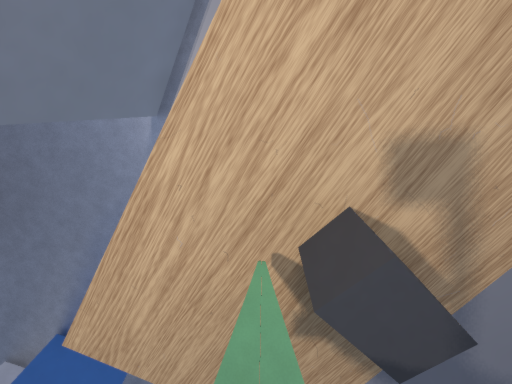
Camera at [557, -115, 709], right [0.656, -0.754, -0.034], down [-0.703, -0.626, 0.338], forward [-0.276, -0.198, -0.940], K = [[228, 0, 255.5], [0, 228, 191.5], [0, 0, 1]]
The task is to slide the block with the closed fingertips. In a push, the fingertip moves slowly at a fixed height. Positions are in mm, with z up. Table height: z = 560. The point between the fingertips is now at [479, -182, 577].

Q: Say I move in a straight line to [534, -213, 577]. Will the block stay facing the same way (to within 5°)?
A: No

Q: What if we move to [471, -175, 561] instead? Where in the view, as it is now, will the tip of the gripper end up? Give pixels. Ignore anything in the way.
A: [249, 253]

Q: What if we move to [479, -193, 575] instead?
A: [273, 272]
